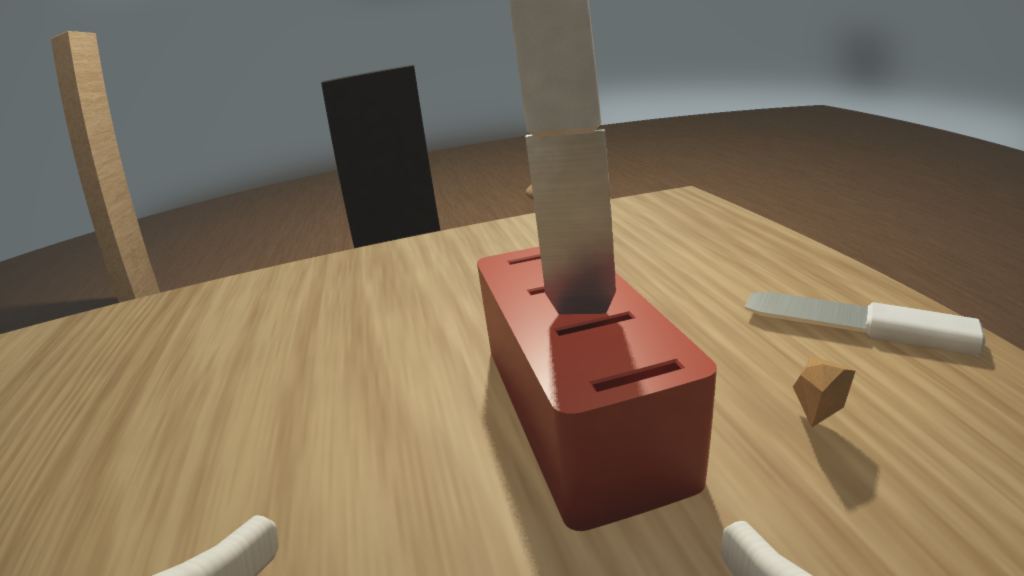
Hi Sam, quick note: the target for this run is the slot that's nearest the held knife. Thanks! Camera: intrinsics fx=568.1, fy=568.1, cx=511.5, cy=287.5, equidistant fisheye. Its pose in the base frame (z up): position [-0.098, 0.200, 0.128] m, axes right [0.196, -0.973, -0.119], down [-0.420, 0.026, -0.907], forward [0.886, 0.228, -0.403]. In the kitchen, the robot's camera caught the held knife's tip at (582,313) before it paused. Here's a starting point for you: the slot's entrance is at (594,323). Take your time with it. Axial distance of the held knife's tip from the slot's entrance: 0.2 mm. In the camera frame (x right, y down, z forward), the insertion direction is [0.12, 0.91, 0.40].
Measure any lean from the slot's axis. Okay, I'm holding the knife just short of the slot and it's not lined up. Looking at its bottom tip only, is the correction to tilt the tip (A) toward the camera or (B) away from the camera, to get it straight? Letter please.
A
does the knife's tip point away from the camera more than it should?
yes
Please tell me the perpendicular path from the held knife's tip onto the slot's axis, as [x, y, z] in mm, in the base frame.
[-6.6, -4.5, 0.0]
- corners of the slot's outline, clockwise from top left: (555,329), (628,312), (633,317), (559,334)
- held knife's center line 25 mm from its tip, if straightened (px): (576,240)
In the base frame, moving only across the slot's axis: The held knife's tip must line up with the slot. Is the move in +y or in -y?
-y
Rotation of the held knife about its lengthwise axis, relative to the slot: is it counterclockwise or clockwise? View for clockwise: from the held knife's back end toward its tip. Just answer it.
clockwise
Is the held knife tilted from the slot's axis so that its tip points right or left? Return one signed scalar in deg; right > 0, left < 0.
1
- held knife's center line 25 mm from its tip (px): (576,241)
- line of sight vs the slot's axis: 62°
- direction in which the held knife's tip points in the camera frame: [0.13, 0.89, 0.44]
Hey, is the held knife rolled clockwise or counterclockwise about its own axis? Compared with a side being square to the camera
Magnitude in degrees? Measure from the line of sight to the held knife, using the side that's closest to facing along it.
8° clockwise
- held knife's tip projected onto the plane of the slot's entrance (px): (582,313)
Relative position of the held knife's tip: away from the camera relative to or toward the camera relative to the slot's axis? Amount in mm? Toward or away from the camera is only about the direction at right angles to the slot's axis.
7.1 mm away
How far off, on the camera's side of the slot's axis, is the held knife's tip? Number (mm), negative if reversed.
-7.1
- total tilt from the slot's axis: 2°
